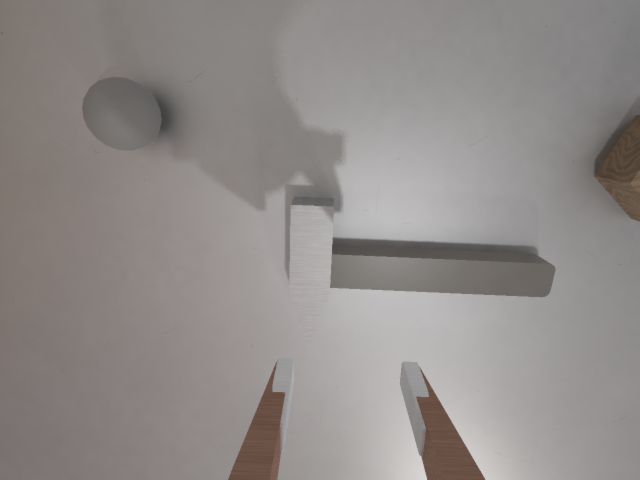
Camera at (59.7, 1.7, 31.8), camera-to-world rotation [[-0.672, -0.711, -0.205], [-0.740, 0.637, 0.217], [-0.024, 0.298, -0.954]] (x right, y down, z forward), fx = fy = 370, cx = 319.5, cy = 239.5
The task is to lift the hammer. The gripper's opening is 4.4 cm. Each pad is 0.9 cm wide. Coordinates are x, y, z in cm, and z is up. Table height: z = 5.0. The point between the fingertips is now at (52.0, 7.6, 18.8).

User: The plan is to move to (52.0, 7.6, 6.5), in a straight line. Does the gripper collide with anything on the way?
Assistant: Yes

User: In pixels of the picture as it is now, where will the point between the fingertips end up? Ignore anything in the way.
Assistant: (339, 264)

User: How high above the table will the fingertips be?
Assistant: 1.5 cm

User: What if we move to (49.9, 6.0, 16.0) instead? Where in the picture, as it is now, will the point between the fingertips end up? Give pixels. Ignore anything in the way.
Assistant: (397, 342)

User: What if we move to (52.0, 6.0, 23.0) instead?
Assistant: (396, 430)
